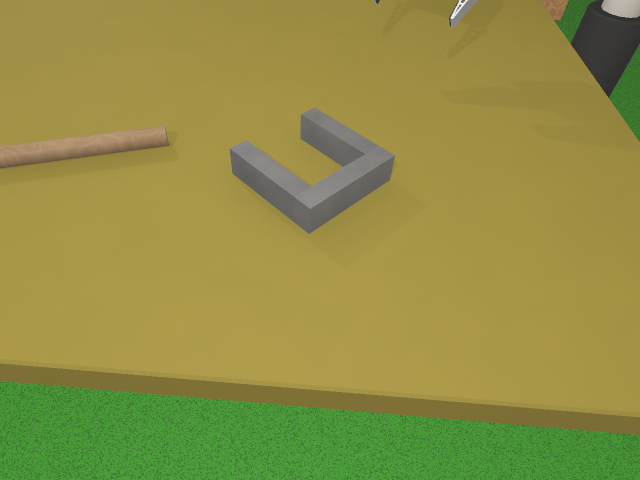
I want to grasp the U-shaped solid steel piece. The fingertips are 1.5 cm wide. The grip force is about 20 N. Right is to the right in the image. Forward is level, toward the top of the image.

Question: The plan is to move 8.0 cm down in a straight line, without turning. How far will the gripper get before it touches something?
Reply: About 7.1 cm
